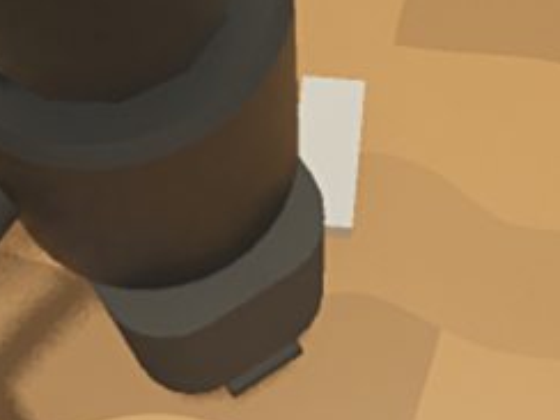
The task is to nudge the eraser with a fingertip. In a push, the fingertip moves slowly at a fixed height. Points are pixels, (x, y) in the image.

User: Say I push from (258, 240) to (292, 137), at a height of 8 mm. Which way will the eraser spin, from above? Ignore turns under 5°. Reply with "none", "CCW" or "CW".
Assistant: none
